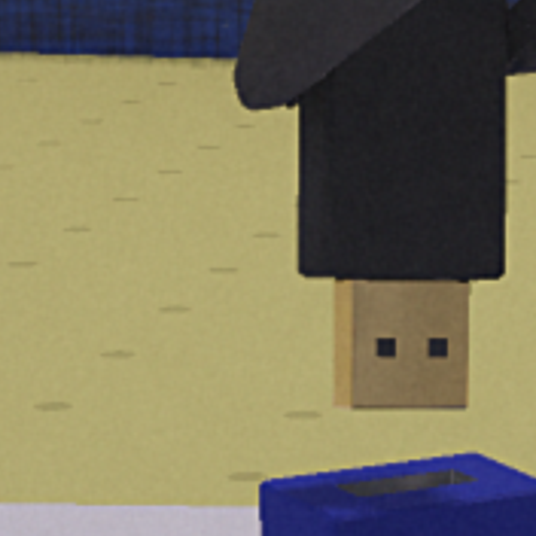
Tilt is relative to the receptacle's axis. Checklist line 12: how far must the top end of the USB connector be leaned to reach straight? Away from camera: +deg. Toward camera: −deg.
-12°
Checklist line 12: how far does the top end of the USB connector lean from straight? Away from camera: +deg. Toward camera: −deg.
12°
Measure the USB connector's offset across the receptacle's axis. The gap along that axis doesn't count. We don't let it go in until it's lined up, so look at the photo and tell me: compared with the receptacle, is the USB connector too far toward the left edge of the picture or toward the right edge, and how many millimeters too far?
Toward the left edge, 0.6 mm
